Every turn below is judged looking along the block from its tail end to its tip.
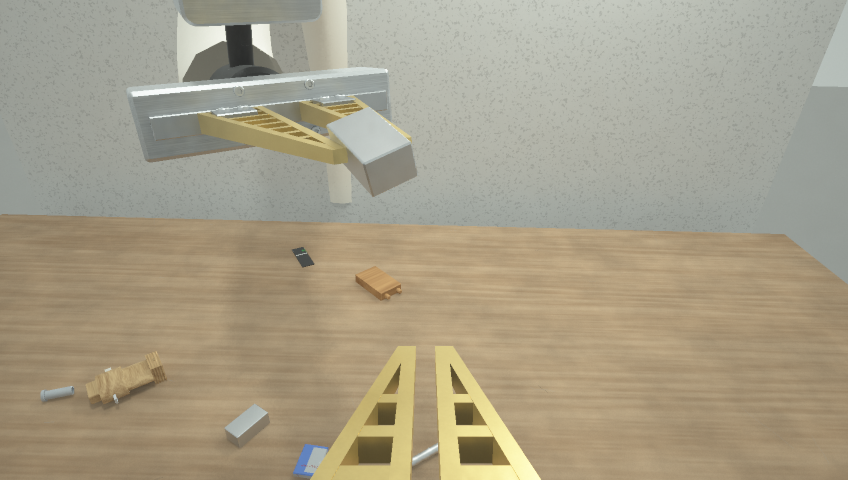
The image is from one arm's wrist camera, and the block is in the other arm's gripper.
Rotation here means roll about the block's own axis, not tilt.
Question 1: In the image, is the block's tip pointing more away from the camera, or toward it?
toward
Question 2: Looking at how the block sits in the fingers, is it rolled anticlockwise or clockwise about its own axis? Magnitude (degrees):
clockwise, 16 degrees
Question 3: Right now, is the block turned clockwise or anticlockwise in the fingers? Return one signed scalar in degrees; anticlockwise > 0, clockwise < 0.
-16
